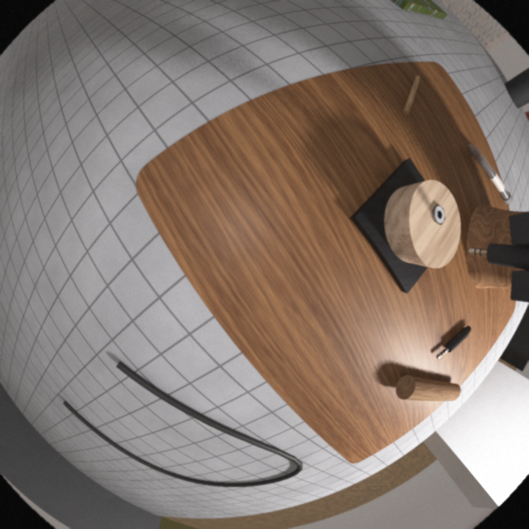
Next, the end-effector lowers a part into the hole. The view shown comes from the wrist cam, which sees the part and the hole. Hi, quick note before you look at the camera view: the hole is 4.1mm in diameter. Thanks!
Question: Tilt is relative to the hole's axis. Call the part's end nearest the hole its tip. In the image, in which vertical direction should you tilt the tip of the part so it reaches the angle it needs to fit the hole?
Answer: Up

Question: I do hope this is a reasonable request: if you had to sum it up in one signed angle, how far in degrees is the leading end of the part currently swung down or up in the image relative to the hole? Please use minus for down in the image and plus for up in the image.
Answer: -2°

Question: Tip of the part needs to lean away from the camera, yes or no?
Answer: No

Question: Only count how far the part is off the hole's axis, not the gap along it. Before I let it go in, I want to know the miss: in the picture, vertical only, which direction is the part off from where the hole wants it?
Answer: Down

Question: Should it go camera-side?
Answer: Yes.
